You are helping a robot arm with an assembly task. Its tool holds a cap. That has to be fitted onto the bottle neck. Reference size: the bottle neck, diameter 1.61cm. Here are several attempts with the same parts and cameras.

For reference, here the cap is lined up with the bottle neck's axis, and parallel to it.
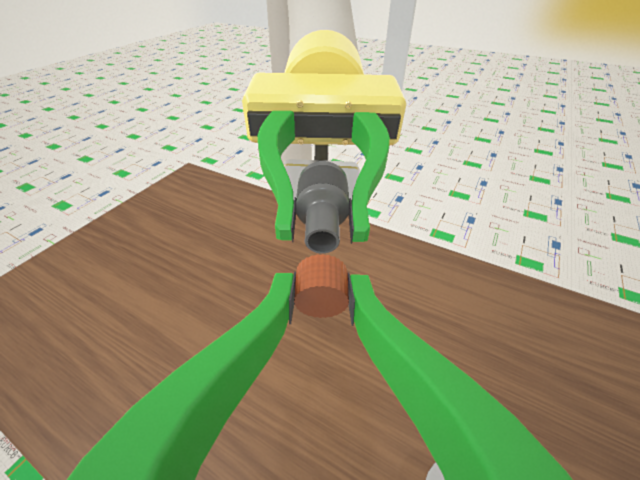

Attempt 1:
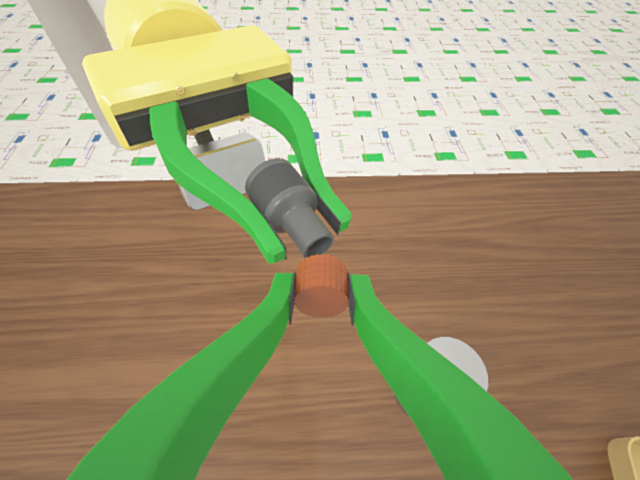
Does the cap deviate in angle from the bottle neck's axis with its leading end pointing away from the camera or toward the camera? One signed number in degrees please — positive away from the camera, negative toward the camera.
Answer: +24
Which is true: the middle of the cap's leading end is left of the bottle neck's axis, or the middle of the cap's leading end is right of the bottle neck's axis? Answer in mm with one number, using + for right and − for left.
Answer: -5.2
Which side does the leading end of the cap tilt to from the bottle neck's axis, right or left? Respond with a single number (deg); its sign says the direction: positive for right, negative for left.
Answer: +26
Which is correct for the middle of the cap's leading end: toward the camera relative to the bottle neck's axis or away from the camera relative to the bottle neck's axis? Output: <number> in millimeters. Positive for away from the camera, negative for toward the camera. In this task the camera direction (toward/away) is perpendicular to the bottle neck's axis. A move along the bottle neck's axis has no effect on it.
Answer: -3.1
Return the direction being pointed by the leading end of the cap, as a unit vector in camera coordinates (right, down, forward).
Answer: [0.02, -0.70, 0.71]

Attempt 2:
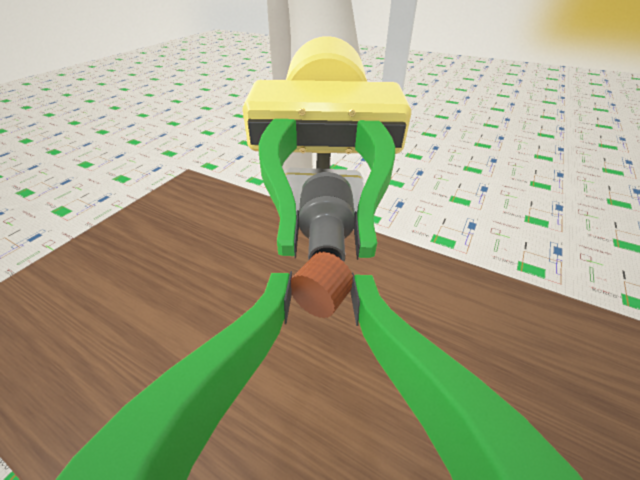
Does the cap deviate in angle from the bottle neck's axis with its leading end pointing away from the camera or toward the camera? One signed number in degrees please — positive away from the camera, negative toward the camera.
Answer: +6
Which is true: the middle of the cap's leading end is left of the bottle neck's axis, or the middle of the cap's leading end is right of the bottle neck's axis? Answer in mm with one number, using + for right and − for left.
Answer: +2.0
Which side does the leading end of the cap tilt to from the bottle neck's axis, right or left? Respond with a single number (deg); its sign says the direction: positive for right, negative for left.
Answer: +32
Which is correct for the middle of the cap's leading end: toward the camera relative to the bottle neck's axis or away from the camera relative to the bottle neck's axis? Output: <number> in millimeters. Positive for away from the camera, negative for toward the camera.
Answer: +1.1
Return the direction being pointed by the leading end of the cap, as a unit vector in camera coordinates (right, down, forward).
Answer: [0.54, -0.53, 0.65]
